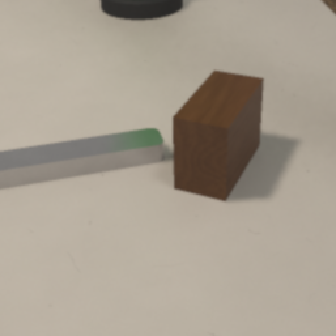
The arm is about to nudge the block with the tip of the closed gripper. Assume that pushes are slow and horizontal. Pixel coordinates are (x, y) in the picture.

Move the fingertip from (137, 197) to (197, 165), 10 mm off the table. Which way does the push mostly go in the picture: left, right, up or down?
right

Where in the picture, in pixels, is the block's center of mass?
(219, 132)

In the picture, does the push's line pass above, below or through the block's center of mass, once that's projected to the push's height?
Through it

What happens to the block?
It slides along with almost no turn.
